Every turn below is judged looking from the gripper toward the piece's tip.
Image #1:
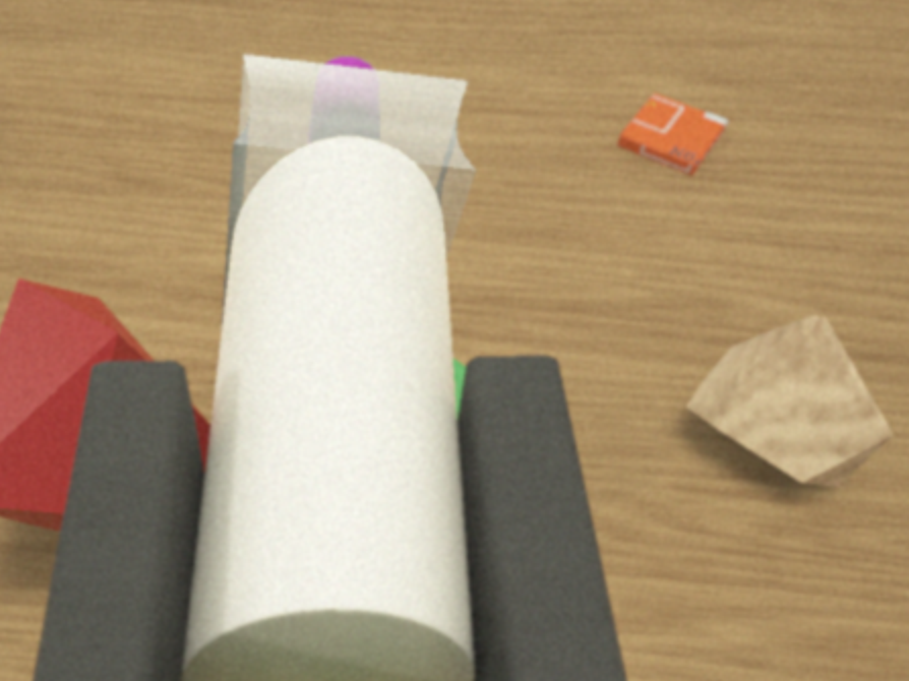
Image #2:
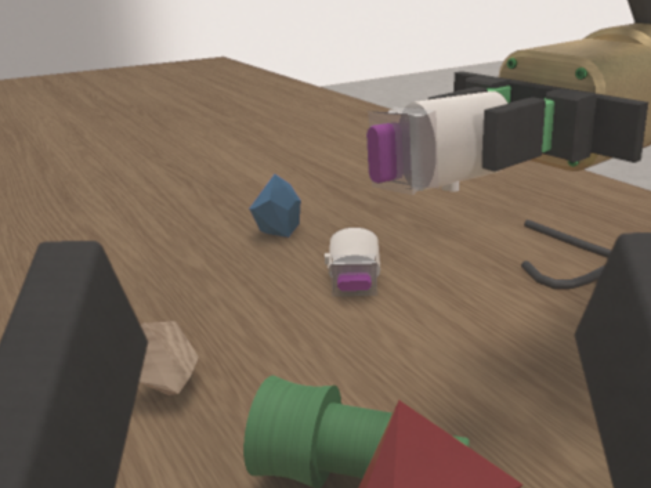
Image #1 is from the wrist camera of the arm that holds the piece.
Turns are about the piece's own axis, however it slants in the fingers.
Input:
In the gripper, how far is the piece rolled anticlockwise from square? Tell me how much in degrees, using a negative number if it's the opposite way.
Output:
-7
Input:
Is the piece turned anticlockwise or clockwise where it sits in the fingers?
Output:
Clockwise
